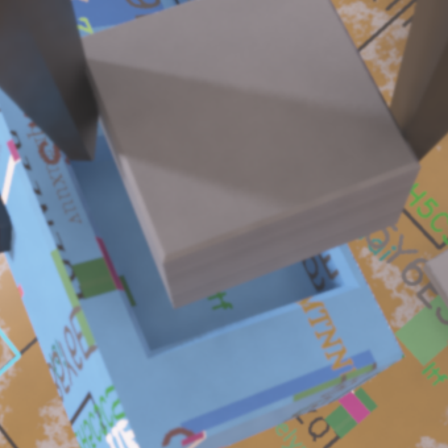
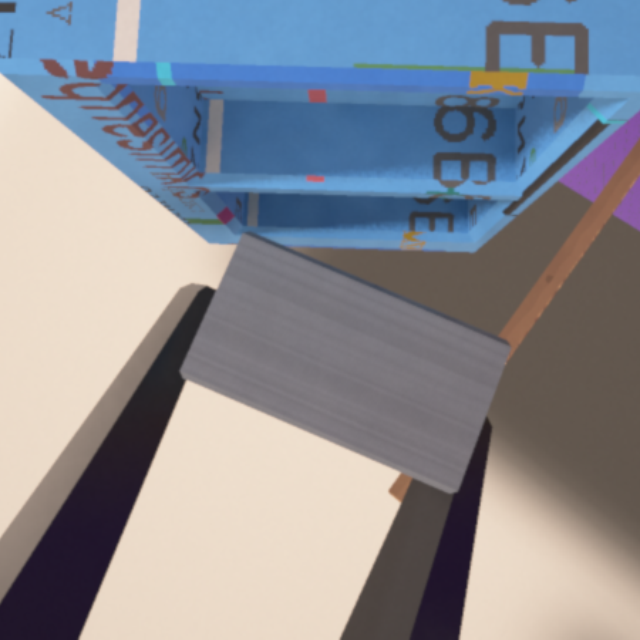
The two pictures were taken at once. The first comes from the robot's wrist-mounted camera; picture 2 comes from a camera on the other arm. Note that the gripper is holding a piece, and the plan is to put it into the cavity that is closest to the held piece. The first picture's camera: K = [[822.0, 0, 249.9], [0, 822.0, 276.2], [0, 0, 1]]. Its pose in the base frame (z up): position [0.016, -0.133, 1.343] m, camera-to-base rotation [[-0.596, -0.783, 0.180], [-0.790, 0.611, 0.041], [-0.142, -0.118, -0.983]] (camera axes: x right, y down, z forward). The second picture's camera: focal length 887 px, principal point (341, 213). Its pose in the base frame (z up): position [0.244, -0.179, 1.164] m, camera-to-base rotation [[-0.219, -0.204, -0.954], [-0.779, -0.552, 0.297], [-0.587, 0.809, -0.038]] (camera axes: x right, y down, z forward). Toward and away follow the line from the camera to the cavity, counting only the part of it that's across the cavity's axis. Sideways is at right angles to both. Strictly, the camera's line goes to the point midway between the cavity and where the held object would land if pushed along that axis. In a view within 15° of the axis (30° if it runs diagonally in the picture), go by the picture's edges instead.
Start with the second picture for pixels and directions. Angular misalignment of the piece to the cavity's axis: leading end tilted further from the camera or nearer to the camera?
further
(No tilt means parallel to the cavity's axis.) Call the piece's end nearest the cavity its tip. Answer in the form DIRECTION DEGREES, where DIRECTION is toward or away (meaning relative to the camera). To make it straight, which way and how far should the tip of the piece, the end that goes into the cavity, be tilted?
toward 4
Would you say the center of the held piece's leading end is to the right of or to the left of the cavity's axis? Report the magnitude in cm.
0.28 cm right
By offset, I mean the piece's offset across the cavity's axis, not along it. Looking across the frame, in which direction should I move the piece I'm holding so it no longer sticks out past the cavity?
To the left.
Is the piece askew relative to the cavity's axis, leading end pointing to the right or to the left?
right
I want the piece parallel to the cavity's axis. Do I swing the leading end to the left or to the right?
left
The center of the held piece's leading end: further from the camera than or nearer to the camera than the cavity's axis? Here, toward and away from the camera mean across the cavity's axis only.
nearer
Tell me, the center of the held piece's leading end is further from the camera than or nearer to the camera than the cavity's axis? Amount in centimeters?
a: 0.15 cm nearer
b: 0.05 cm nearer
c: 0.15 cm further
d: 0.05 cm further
a
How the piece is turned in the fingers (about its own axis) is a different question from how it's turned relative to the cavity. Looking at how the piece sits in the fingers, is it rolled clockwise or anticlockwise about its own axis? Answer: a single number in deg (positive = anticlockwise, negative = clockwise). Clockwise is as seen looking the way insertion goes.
24
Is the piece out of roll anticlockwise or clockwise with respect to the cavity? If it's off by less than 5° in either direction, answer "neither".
neither
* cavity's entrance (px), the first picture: (210, 212)
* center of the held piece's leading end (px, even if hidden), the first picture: (242, 167)
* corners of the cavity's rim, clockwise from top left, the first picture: (62, 138), (257, 101), (349, 282), (152, 347)
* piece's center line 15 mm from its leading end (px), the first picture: (242, 133)
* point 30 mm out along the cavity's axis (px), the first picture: (256, 142)
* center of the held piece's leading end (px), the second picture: (366, 300)
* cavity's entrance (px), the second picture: (355, 220)
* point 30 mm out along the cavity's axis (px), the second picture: (351, 367)
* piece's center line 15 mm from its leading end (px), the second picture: (338, 369)
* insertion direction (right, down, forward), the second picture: [0.03, -0.99, 0.16]
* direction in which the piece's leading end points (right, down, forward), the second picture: [0.39, -0.90, 0.21]
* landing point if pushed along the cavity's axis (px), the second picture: (369, 219)
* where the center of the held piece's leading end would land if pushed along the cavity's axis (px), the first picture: (218, 204)
